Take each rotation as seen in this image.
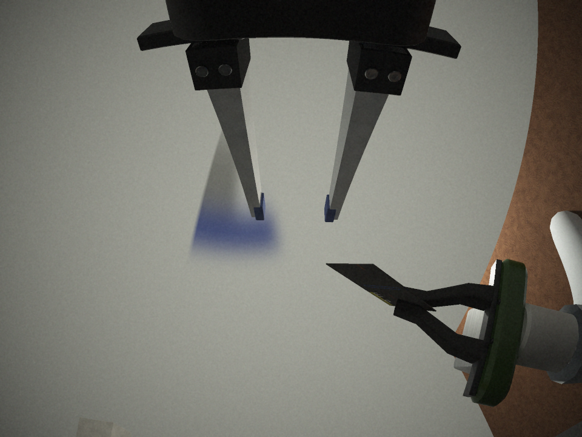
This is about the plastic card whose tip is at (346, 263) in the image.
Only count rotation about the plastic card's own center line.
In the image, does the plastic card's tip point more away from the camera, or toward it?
Toward

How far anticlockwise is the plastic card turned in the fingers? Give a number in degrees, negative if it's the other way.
-6

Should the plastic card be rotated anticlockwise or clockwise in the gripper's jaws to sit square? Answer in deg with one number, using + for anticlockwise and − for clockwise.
6
